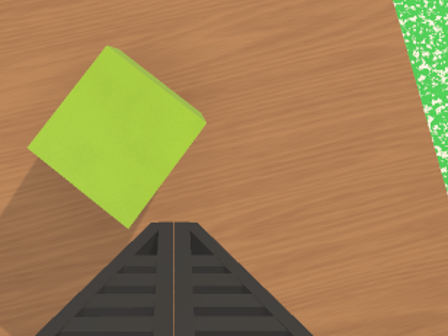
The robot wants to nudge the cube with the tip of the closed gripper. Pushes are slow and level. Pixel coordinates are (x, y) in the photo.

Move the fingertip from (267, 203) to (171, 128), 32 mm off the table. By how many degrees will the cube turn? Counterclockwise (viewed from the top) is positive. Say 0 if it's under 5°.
8
